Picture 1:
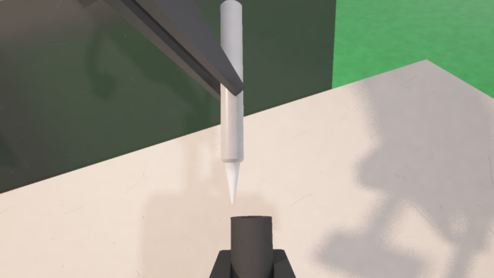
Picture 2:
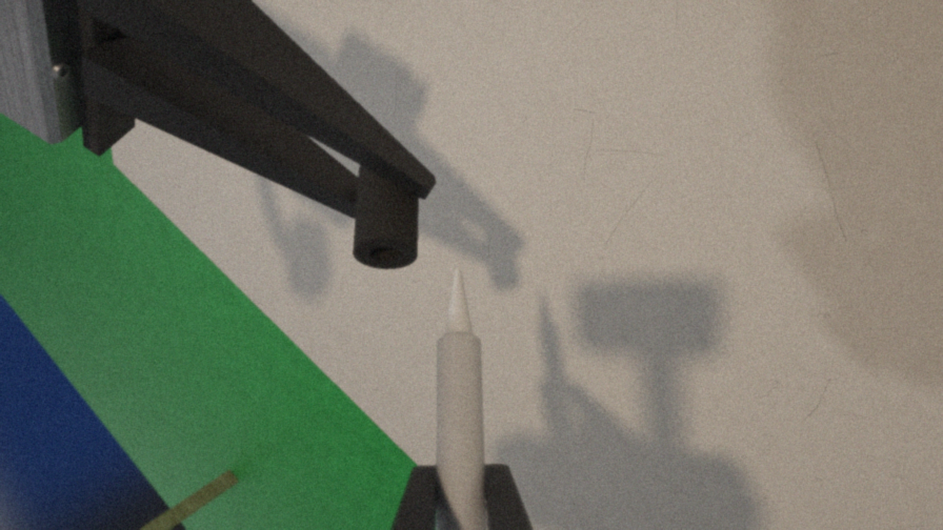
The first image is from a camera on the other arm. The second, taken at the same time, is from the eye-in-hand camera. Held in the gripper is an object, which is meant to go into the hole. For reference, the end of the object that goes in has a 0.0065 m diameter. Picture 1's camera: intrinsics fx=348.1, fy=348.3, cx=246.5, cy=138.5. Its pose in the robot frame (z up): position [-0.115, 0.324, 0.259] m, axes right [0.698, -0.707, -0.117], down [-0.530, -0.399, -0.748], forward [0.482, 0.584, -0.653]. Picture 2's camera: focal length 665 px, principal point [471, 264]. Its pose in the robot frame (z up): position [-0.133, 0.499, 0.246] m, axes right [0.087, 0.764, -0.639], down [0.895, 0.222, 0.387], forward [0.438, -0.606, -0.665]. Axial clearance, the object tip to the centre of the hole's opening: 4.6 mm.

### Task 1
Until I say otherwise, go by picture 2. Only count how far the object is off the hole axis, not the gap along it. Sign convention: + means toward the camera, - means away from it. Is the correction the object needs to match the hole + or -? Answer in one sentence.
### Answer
The correction is -.
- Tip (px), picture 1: [232, 203]
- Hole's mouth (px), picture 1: [251, 217]
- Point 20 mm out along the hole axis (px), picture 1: [250, 162]
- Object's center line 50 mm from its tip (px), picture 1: [231, 87]
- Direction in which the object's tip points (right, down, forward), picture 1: [0.02, 0.99, -0.15]
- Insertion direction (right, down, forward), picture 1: [0.02, 0.99, -0.15]
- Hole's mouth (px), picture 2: [385, 254]
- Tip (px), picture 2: [458, 269]
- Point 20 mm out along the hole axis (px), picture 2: [381, 333]
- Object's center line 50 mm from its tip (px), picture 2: [461, 492]
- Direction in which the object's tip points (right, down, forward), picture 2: [-0.02, -0.88, 0.47]
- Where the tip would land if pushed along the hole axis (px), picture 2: [457, 252]
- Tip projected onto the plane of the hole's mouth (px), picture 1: [232, 214]
